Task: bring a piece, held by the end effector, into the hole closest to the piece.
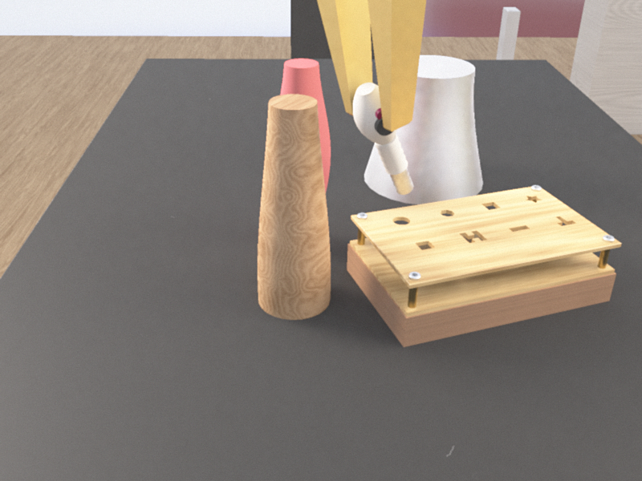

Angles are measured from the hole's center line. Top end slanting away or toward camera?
toward
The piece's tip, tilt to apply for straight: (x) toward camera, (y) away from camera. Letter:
x
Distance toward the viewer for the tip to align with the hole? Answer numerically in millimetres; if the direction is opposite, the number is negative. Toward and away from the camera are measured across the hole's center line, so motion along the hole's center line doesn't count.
-3.8
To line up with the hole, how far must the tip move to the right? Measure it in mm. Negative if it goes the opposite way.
-0.7
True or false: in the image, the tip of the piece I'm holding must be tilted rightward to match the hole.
False
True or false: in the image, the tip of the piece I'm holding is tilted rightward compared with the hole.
True
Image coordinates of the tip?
x=405, y=188
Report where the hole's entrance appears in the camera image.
x=401, y=220
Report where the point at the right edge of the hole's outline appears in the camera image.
x=410, y=221
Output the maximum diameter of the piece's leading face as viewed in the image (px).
17
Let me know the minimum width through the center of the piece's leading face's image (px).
11
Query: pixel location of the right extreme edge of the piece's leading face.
x=413, y=187
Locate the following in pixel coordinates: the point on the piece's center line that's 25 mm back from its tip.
x=393, y=159
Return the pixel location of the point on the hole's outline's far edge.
x=401, y=216
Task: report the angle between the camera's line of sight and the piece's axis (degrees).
48
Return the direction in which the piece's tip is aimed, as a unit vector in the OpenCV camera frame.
[0.36, 0.65, 0.68]
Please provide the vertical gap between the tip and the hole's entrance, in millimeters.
24.6
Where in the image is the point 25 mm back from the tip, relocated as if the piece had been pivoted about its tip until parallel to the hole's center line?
x=408, y=150
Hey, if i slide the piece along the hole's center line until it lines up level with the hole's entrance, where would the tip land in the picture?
x=402, y=223
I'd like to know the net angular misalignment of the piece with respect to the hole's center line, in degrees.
27
